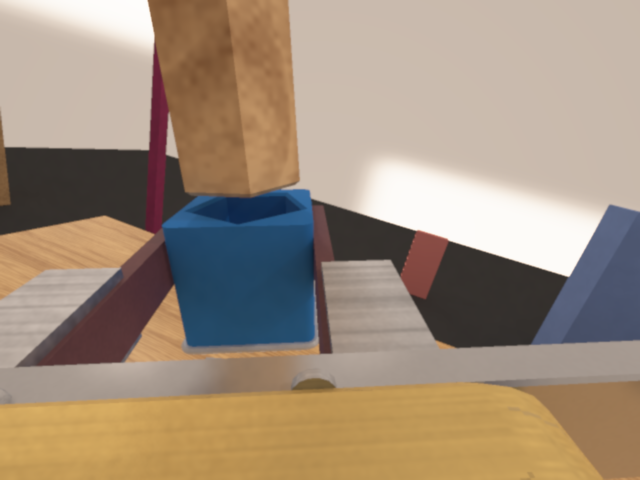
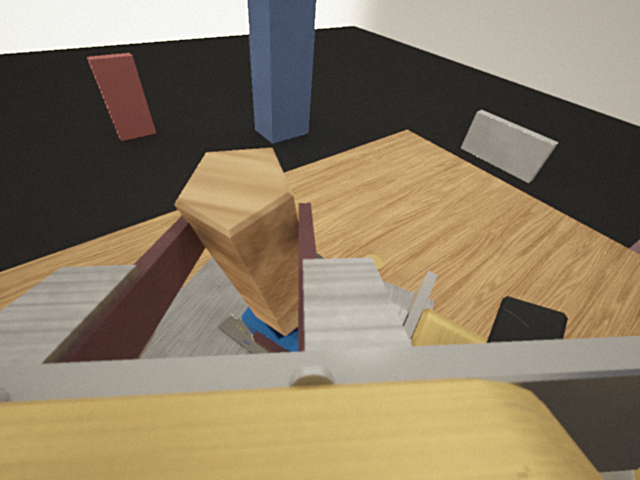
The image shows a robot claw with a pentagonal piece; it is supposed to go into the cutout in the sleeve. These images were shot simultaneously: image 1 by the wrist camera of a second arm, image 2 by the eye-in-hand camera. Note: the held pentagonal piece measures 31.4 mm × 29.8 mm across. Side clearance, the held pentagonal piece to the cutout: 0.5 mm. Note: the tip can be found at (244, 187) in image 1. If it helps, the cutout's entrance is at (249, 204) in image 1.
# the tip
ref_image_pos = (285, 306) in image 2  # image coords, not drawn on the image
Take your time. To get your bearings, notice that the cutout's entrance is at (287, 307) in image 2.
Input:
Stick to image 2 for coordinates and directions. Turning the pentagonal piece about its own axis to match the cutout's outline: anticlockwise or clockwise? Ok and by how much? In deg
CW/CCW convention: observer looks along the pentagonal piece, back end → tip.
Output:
16° clockwise
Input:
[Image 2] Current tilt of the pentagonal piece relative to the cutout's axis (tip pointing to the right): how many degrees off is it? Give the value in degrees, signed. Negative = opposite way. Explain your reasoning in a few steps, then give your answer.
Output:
Tip at (285, 306)
50 mm back along its center line: (269, 266)
If it were straight, that would be at (273, 263)
The difference has a component of 5.3 px to the left
At about 2.48 px/mm, that's 5.3 / 2.48 = 2.1 mm
Its back end leans asin(2.1 / 50) = 2° that way, so its tip points to the right
Final answer: 2
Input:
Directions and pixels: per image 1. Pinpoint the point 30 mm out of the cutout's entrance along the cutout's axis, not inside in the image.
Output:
(239, 94)
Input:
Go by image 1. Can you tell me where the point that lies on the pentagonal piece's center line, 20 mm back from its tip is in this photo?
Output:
(234, 113)
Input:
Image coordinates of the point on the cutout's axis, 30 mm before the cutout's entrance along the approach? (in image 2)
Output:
(281, 286)
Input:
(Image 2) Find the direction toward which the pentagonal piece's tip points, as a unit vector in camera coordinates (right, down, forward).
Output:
[0.04, 0.51, 0.86]
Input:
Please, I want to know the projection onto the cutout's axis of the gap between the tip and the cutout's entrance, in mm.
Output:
5.3
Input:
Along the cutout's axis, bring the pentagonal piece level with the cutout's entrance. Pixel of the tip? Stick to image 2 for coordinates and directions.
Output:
(286, 309)
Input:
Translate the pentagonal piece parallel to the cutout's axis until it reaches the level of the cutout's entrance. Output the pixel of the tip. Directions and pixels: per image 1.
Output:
(246, 204)
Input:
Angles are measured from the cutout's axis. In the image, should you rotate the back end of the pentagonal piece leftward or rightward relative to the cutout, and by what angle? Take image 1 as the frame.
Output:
Rightward, 2°
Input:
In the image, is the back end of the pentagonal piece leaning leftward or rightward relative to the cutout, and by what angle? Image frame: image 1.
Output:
Leftward, 2°
